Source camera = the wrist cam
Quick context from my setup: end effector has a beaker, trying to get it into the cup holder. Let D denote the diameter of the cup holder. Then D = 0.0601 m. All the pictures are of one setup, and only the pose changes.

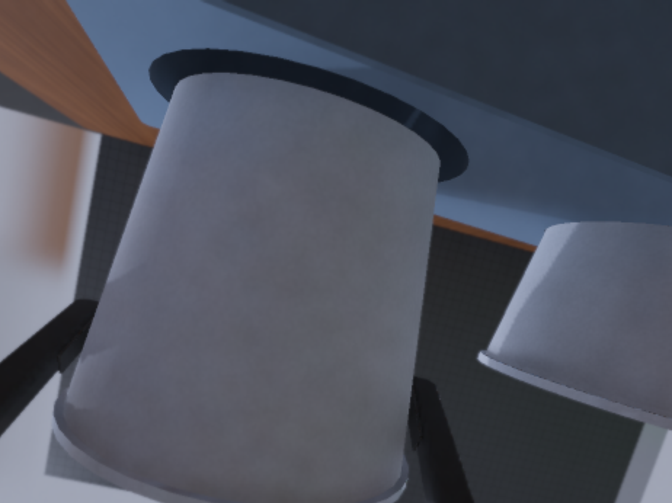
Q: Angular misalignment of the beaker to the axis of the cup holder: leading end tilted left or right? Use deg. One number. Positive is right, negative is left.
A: 0
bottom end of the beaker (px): [310, 139]

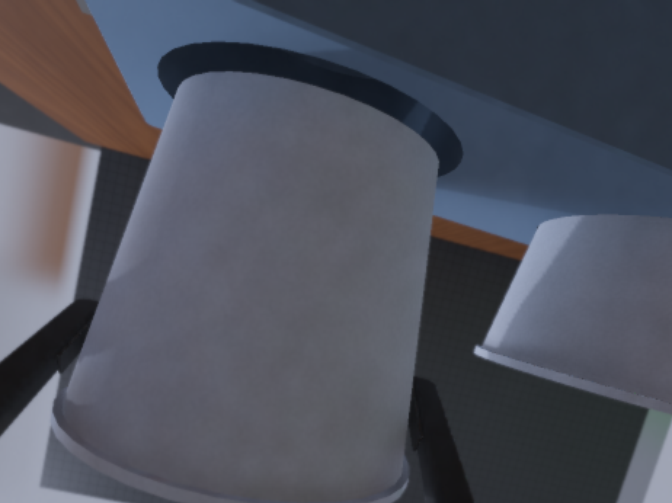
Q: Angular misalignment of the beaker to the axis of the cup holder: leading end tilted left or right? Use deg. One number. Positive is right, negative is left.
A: 0
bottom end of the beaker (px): [310, 140]

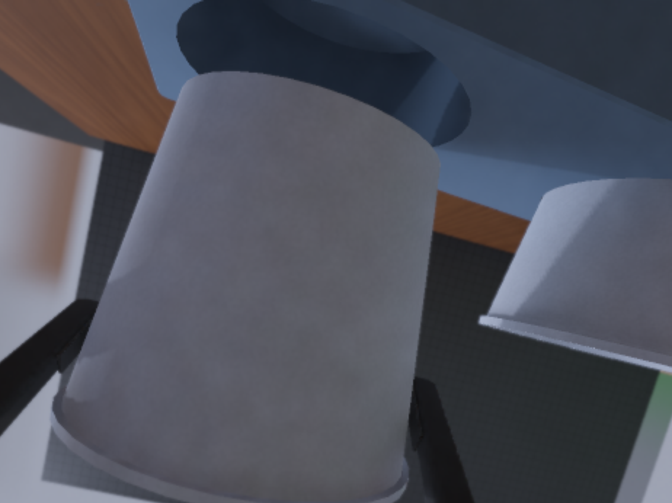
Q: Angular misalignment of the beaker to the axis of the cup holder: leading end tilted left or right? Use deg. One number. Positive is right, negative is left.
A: 0
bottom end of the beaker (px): [313, 141]

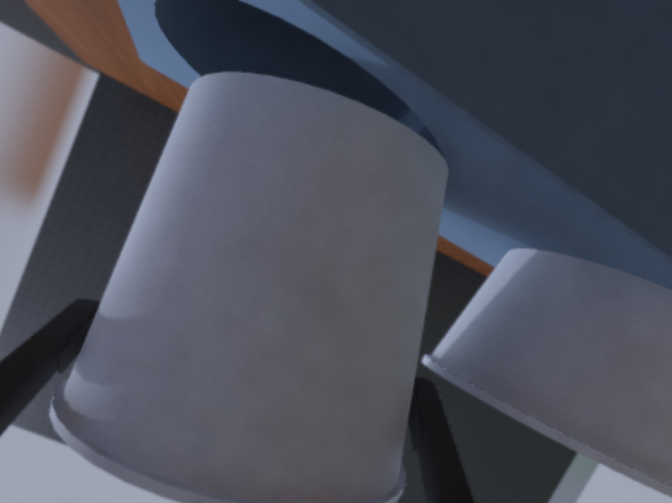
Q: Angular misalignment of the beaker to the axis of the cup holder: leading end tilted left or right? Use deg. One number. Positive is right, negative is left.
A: -9
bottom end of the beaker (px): [320, 143]

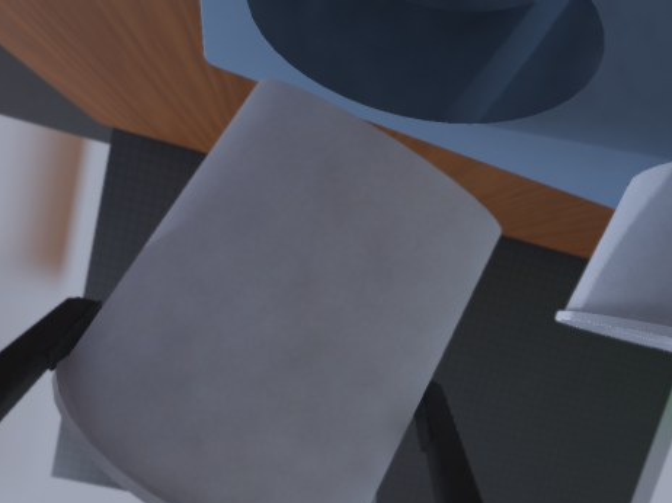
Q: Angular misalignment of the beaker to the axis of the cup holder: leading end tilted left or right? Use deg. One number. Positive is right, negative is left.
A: +17
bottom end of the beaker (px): [380, 164]

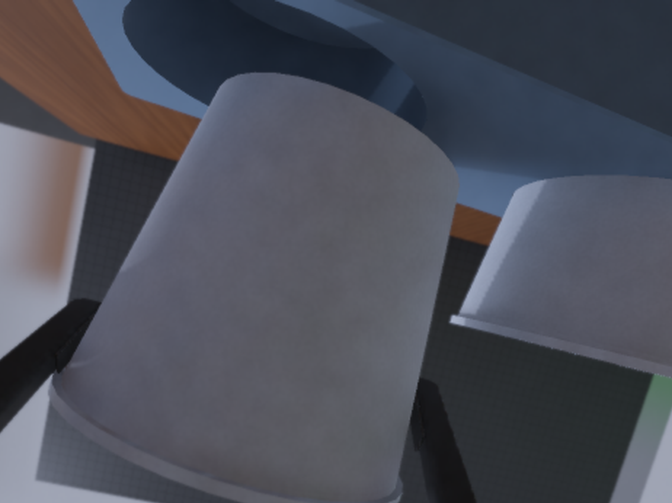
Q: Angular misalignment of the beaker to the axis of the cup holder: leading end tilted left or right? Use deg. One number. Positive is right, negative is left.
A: +7
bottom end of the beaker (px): [337, 154]

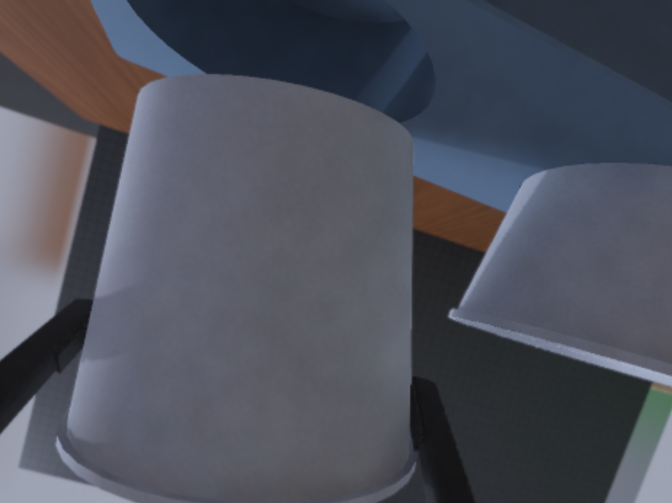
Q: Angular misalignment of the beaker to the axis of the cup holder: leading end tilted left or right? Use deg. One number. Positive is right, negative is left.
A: -10
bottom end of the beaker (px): [280, 131]

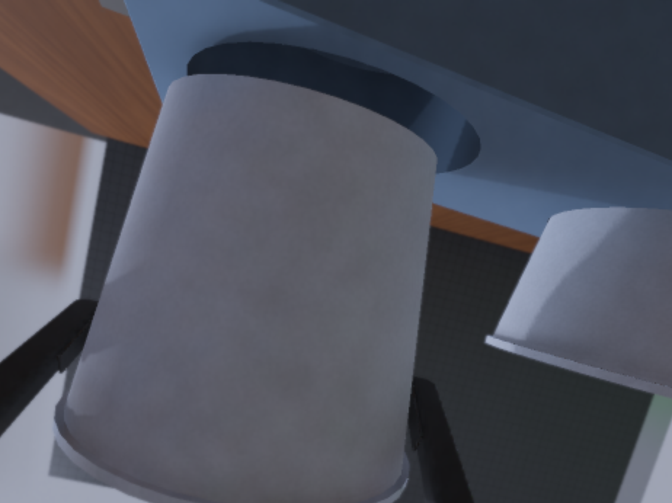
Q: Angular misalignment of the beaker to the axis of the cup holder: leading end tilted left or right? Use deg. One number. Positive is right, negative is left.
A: -1
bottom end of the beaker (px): [305, 137]
